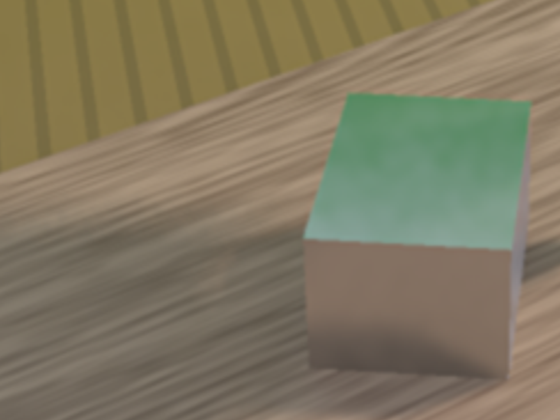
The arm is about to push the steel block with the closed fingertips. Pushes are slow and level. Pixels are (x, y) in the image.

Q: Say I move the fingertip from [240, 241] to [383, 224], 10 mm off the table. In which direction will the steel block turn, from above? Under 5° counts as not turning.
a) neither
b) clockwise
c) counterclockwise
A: b
